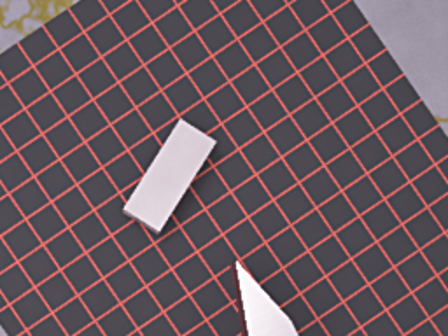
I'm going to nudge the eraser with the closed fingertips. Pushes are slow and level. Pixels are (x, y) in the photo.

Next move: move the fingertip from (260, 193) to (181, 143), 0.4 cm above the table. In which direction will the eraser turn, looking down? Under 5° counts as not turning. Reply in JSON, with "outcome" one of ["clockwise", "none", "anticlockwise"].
{"outcome": "anticlockwise"}
